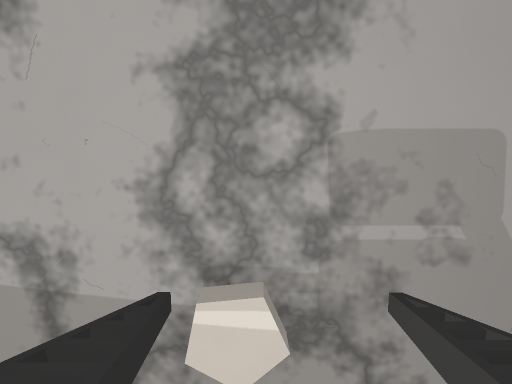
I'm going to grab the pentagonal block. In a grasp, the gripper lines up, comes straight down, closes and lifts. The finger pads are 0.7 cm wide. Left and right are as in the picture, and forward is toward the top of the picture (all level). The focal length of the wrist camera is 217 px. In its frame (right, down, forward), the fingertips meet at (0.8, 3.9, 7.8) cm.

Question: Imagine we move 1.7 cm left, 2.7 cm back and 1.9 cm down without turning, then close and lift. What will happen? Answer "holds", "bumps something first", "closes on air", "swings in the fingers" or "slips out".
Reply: holds

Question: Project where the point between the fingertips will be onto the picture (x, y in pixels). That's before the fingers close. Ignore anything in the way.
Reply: (237, 331)

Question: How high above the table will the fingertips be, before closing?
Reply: 0.7 cm

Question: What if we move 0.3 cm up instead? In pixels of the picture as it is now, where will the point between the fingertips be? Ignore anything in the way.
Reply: (280, 307)

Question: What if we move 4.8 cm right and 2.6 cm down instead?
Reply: (374, 268)
